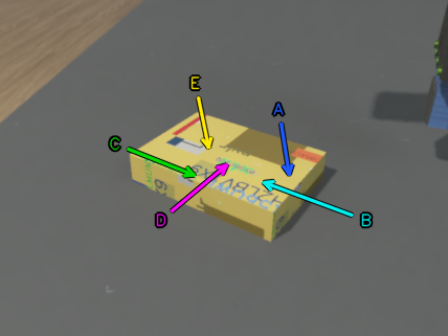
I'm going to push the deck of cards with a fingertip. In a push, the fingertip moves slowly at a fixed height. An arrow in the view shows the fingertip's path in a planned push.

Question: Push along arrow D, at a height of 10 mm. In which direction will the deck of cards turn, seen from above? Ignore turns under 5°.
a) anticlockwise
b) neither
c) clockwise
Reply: b
